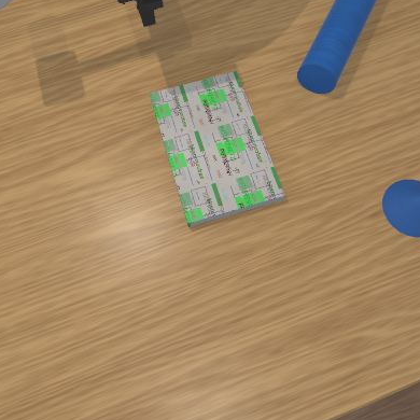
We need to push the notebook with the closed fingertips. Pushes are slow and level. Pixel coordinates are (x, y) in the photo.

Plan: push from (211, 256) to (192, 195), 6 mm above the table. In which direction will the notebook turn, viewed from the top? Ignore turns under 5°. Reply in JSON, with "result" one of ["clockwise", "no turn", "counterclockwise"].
{"result": "clockwise"}
